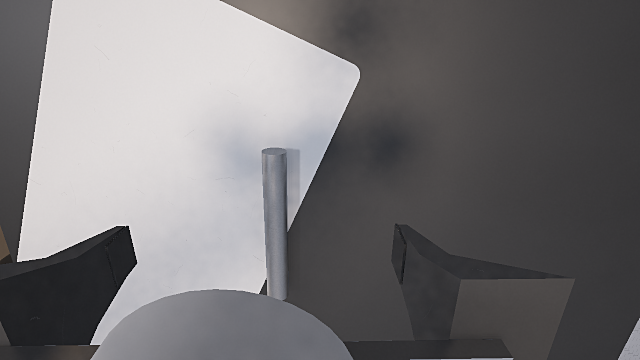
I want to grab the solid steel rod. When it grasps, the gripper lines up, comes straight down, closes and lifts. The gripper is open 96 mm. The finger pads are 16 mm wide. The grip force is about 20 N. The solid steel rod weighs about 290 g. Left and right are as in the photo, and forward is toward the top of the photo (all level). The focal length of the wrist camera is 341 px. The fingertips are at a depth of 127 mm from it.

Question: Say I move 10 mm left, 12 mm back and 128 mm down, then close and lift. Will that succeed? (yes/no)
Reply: no

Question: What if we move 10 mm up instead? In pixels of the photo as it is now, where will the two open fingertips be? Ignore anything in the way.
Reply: (118, 261) and (399, 258)

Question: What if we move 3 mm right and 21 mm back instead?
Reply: (151, 290) and (394, 287)

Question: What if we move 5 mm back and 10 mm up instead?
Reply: (123, 273) and (397, 270)

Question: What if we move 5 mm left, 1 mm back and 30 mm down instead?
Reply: (155, 211) and (368, 209)
